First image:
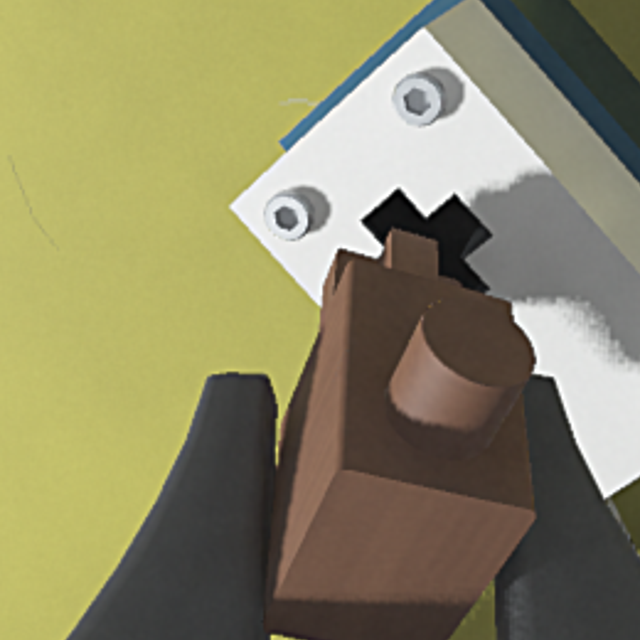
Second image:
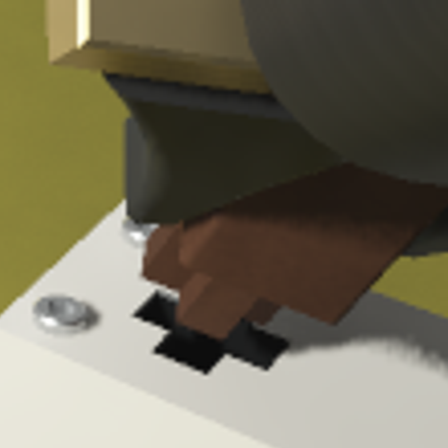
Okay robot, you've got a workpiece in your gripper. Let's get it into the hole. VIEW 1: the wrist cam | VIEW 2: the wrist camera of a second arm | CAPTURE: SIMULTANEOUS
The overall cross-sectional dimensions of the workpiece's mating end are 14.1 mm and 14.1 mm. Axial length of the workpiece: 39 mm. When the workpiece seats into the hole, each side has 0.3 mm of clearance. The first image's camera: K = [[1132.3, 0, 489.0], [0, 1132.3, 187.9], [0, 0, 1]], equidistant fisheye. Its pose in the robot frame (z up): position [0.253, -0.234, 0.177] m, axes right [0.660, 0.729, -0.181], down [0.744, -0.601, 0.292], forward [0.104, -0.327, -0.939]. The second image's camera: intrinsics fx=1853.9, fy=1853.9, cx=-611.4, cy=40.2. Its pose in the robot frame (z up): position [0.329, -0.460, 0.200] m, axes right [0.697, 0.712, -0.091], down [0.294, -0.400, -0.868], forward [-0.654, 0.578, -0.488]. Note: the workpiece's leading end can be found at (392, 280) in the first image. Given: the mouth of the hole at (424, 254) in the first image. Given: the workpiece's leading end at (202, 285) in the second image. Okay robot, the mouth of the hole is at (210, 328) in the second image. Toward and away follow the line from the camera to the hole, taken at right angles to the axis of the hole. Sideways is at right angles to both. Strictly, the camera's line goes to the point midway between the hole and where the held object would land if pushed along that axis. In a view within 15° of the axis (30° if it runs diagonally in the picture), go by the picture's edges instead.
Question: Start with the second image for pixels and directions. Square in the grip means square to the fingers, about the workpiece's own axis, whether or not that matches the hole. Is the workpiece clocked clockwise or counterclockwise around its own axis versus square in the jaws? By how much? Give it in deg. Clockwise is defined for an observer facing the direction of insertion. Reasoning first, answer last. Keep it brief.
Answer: Across its tip, its midline runs from (143, 262) to (262, 309)
Square in the fingers, that would run from (145, 278) to (259, 293)
So it's rolled about 20° clockwise
So: Clockwise, 20°
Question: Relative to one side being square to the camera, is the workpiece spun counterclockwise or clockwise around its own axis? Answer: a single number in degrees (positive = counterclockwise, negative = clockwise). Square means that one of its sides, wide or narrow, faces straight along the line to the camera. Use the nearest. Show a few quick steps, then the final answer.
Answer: Across its tip, its midline runs from (143, 262) to (262, 309)
Square to the camera, that would run from (149, 248) to (256, 324)
So it's rolled about 22° counterclockwise
So: 22
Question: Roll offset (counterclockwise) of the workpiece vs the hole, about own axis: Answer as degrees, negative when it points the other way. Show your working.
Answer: Across its tip, its midline runs from (143, 262) to (262, 309)
Matched to the hole, that would run from (150, 246) to (255, 325)
So it's rolled about 24° counterclockwise
So: 24
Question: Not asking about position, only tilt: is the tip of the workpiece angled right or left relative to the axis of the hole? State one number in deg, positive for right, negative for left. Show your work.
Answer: Tip at (202, 285)
10 mm back along its center line: (246, 231)
If it were straight, that would be at (213, 211)
The difference has a component of 35.4 px right
At about 10.25 px/mm, that's 35.4 / 10.25 = 3.5 mm
Its tail end leans asin(3.5 / 10) = 20° that way, so its tip points left
So: -20
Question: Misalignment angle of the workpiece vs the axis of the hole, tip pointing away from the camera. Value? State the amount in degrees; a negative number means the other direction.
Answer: 10
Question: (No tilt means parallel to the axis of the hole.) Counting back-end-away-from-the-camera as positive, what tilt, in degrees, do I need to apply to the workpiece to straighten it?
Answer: 10 degrees
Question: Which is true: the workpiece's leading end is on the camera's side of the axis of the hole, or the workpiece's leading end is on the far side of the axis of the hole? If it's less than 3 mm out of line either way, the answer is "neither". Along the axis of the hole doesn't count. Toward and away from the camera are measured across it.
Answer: neither
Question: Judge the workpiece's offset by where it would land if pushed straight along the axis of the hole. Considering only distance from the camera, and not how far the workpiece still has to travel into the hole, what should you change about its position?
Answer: Move it farther from the camera
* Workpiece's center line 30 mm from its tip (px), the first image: (389, 497)
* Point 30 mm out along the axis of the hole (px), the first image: (346, 371)
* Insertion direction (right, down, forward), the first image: [0.18, -0.29, 0.94]
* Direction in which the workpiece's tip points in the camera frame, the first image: [-0.06, -0.58, 0.81]
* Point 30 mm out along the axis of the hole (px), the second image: (246, 102)
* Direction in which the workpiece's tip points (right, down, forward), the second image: [-0.15, 0.67, 0.72]
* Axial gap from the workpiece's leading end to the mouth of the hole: 6.7 mm
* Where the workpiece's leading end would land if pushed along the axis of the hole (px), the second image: (195, 333)
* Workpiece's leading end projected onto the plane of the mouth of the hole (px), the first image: (407, 258)
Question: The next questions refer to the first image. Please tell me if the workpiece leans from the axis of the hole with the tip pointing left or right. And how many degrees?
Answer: Left, 13°
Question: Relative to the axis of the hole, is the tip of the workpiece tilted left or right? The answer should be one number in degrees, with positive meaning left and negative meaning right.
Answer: 13
